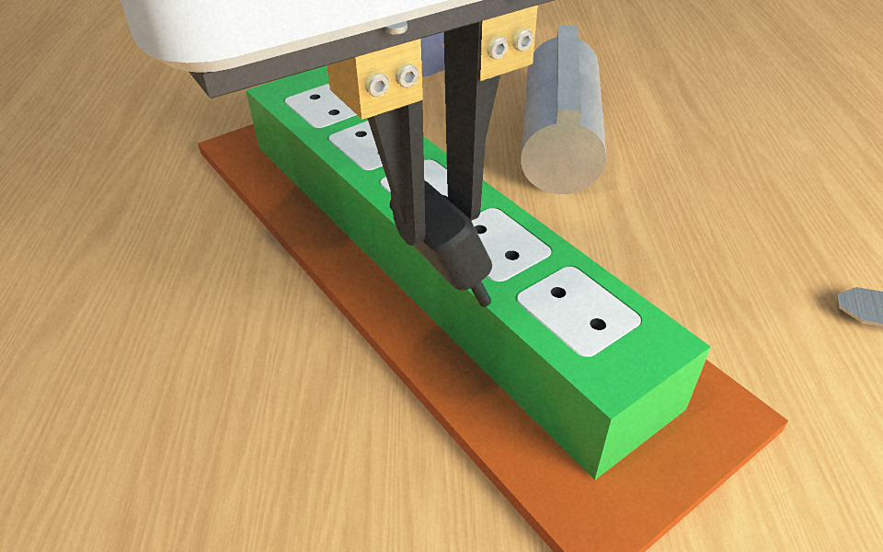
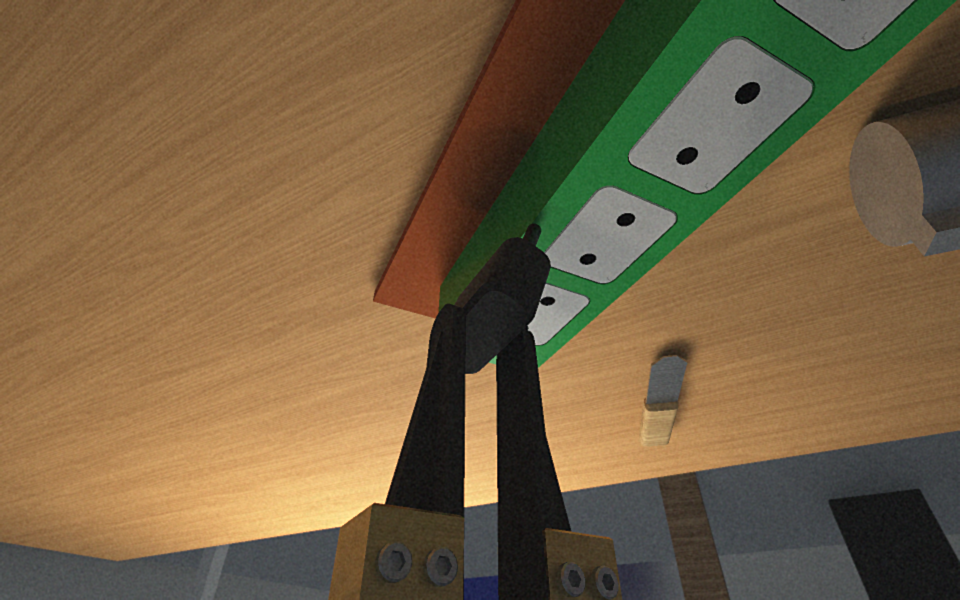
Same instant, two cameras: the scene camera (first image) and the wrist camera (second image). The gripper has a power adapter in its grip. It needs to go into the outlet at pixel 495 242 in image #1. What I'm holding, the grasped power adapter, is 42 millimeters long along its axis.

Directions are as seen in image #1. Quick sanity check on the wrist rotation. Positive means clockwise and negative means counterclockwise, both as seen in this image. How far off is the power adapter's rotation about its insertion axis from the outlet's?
4°

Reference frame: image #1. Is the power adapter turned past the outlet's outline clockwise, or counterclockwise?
clockwise

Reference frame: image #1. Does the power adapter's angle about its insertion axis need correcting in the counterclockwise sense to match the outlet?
Yes.

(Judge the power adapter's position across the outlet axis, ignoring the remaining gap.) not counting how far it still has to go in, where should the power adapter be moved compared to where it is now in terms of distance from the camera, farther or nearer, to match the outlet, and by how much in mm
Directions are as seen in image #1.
farther, 26 mm

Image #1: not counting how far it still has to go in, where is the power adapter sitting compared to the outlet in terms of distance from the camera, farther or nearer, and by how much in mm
nearer, 26 mm

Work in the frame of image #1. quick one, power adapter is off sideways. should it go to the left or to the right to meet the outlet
to the right

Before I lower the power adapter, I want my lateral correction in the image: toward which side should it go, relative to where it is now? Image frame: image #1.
The right.

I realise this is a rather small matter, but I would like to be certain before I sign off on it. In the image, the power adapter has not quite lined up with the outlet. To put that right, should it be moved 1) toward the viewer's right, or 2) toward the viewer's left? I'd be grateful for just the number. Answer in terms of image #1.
1

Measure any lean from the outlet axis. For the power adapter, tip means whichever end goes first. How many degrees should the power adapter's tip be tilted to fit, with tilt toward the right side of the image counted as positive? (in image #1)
-19°

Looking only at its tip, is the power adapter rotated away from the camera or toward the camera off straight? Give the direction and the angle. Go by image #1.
Away from the camera, 11°
